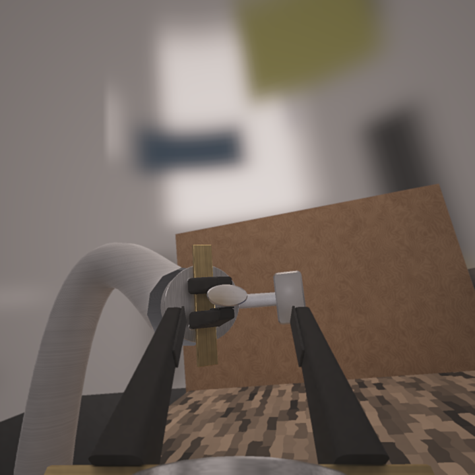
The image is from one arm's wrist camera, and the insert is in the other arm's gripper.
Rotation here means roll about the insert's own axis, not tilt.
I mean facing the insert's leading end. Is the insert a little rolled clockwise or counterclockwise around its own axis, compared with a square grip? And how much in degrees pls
Clockwise, 7°
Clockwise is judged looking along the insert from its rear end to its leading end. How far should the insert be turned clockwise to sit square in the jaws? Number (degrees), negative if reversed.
7
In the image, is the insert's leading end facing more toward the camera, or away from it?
Toward
